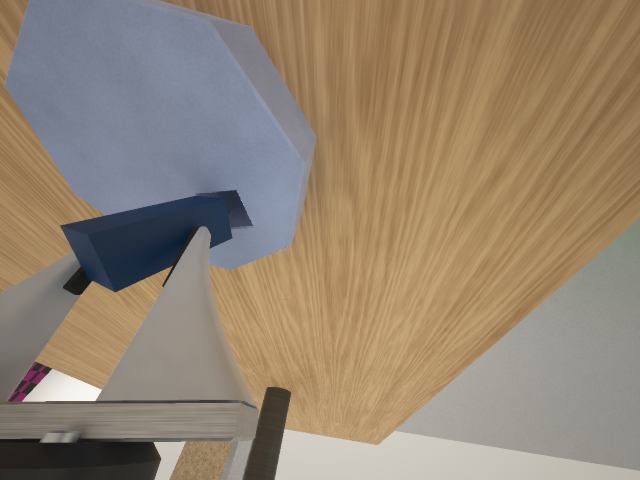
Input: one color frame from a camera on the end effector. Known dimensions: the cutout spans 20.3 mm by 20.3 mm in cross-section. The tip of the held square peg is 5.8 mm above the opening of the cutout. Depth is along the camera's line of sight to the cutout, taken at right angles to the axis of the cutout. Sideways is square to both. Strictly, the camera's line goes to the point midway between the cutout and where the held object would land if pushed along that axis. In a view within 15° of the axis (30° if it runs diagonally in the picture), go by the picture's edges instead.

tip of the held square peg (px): (214, 216)
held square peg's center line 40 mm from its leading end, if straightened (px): (155, 287)
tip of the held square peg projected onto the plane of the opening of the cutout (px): (220, 209)
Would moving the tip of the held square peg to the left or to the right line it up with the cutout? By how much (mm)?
right, 2.3 mm
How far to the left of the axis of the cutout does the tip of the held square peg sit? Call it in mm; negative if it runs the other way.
2.3
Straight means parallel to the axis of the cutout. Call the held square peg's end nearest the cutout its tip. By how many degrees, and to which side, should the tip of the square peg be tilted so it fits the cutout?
25° to the left
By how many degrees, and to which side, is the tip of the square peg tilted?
25° to the right
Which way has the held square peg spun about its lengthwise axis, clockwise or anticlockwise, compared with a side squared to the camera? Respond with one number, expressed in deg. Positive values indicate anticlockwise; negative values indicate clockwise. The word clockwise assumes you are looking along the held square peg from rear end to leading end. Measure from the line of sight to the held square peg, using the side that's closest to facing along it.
-18
